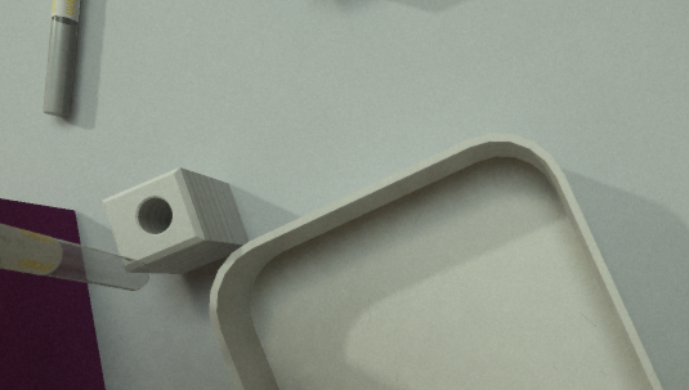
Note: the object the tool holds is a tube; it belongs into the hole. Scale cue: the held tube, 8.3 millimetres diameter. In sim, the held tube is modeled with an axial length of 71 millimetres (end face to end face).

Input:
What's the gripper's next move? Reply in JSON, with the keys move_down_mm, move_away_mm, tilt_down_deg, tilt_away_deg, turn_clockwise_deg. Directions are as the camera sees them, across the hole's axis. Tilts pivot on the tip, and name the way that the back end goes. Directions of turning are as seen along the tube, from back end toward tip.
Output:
{"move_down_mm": -17.8, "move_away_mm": 14.2, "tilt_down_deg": 7, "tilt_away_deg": 4, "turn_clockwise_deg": 0}
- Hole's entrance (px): (154, 215)
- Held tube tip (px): (136, 275)
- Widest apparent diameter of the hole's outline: 37 px
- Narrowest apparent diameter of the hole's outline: 34 px
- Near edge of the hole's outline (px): (171, 217)
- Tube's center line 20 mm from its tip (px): (88, 265)
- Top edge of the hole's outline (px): (156, 197)
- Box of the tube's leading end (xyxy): [122, 262, 149, 289]
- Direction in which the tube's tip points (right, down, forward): [0.03, 0.14, 0.99]
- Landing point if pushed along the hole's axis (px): (190, 277)
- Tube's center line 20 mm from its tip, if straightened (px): (82, 274)
